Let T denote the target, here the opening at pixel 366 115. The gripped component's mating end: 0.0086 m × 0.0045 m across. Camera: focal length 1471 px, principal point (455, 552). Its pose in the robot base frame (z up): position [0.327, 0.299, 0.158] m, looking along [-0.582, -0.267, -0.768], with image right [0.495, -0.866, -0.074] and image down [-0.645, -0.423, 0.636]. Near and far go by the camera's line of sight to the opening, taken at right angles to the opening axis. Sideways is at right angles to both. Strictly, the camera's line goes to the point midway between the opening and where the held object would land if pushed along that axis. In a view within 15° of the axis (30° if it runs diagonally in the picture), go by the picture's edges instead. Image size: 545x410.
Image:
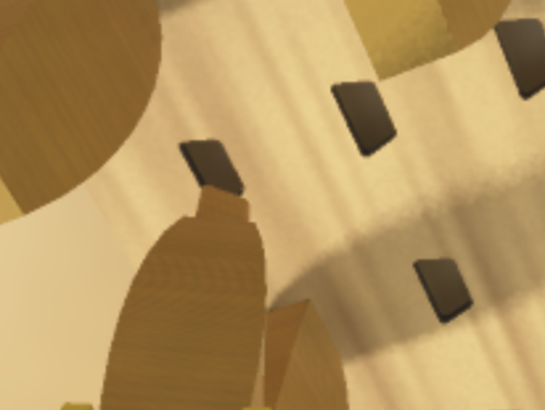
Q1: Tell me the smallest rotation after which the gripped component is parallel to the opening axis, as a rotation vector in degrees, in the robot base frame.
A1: [-6, 0, 0]
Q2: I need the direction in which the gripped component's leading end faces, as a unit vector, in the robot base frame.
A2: [0.00, 0.10, -0.99]
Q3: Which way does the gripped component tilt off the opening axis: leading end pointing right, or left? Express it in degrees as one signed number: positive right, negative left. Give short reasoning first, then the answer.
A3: Leading end at (225, 226)
20 mm back along its center line: (202, 347)
If it were straight, that would be at (179, 337)
The difference has a component of 24.8 px right
At about 12.21 px/mm, that's 24.8 / 12.21 = 2.0 mm
Its back end leans asin(2.0 / 20) = 6° that way, so its leading end points left
Answer: -6
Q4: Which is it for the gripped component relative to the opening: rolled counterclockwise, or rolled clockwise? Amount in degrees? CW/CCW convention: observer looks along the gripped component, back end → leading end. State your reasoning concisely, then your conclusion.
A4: Across its leading end, its midline runs from (201, 223) to (249, 228)
Matched to the opening, that would run from (204, 234) to (247, 217)
So it's rolled about 29° clockwise
Answer: clockwise, 29°
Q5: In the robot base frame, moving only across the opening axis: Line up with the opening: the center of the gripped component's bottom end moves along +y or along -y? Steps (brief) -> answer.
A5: Move right ≈ 9.5 mm, along [0.14, -0.99, 0.00]
Move farther from the camera ≈ -3.0 mm, along [-0.99, -0.14, 0.00]
y: 9.5 × -0.99 + -3.0 × -0.14 = -9.0 mm
Answer: -y
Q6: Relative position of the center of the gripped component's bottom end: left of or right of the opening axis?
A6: left
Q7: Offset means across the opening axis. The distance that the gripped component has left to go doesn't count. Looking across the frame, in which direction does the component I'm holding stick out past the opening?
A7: To the left.
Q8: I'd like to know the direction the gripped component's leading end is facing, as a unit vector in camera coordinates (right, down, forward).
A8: [-0.02, -0.67, 0.74]
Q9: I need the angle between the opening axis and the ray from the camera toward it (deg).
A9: 24°
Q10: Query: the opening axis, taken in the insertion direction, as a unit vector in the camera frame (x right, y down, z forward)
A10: [0.07, -0.64, 0.77]
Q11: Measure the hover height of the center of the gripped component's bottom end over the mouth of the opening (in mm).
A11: 27.9 mm
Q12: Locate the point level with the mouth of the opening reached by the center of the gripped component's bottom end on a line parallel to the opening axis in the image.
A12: (275, 106)
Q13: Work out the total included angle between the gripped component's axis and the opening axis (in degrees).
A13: 6°
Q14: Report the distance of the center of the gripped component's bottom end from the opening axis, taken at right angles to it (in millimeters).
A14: 9.9 mm
